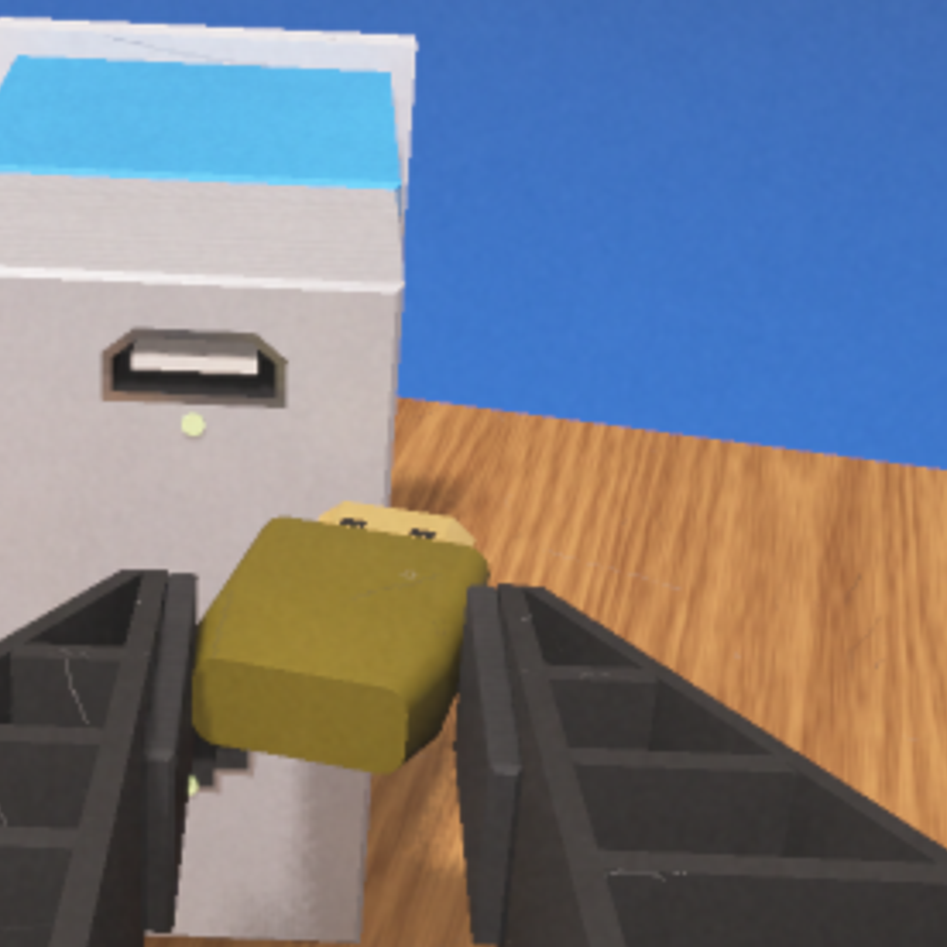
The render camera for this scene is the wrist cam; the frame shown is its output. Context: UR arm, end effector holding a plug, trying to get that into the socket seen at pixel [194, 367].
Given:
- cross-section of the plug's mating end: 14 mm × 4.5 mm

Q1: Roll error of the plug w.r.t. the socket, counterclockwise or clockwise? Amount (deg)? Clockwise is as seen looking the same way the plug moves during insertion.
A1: 0°
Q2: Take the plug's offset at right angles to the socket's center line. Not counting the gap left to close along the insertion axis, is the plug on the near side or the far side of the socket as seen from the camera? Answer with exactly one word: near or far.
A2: far
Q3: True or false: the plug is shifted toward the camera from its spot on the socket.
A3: False
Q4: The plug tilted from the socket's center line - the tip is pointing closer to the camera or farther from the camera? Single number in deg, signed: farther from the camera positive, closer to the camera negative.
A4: 1
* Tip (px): (397, 530)
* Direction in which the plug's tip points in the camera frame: [0.26, -0.43, 0.86]
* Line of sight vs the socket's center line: 23°
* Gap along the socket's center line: 8 mm
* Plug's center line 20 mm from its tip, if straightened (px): (404, 644)
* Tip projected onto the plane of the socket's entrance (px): (395, 490)
